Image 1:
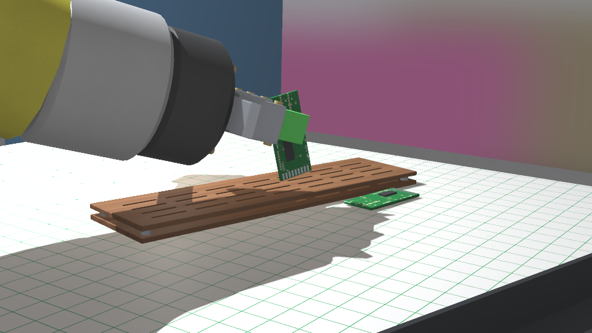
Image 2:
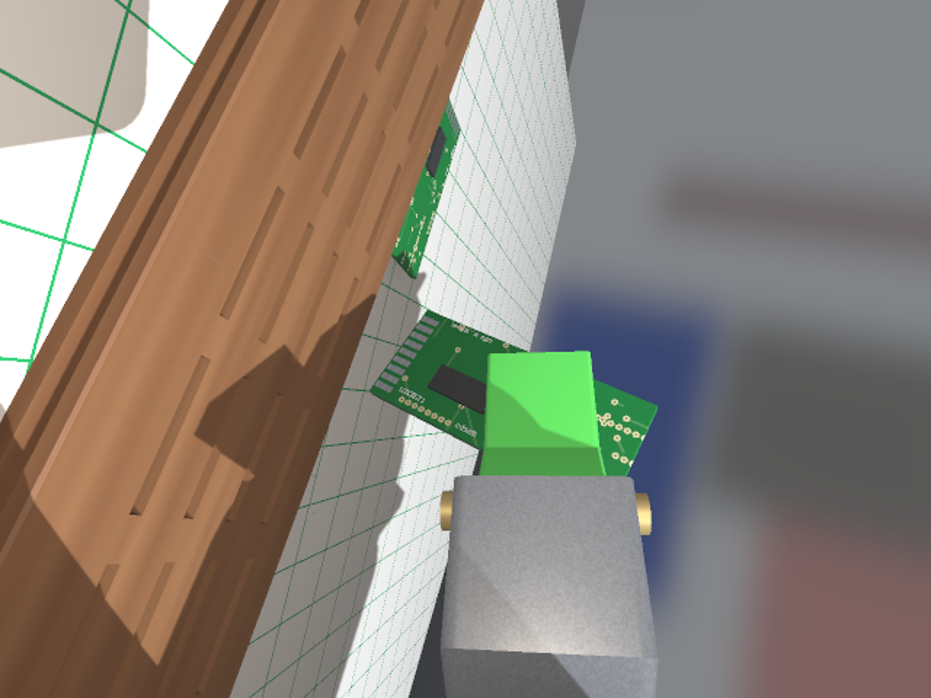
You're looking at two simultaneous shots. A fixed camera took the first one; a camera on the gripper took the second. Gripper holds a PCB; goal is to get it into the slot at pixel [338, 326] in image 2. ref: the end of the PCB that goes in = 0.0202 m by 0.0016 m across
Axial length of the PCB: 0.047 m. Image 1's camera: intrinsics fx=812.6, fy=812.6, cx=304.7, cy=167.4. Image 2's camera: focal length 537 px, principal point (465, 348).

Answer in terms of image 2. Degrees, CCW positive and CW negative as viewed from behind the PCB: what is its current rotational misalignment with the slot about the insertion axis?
-11°
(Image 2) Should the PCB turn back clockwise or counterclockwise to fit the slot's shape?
counterclockwise
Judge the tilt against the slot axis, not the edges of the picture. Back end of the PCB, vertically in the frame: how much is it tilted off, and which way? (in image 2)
11°, down
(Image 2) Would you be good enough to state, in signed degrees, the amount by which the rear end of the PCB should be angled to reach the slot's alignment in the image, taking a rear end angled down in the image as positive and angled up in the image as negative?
-11°
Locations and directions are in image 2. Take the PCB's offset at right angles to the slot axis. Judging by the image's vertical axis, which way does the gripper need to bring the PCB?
Up
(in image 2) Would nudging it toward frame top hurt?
No
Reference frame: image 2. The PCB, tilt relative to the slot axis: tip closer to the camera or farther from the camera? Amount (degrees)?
farther, 7 degrees
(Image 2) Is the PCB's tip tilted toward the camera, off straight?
No.
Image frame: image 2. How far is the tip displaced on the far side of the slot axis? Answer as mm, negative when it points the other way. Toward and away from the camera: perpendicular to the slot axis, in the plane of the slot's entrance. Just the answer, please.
6.4
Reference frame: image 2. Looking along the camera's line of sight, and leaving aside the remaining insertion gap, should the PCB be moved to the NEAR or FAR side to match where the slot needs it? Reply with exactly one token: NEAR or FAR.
NEAR
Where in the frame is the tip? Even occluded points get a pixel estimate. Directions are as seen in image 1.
(295, 175)
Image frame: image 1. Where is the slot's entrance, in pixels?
(287, 191)
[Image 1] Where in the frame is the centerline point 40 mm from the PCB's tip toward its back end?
(283, 107)
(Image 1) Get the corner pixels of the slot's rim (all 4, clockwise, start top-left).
(272, 193), (300, 188), (302, 188), (275, 194)
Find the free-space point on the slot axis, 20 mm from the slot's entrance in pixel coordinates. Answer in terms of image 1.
(288, 156)
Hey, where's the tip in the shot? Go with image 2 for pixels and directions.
(399, 350)
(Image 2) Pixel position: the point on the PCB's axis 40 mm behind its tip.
(593, 440)
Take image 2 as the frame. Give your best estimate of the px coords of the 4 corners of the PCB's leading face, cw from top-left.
(427, 309), (428, 313), (371, 394), (368, 390)
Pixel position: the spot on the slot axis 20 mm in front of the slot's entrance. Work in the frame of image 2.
(437, 348)
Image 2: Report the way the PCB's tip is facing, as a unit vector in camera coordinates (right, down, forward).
[-0.84, -0.37, 0.39]
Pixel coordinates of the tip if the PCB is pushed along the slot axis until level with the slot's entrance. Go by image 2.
(352, 339)
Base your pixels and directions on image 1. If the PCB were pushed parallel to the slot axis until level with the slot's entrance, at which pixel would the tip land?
(295, 193)
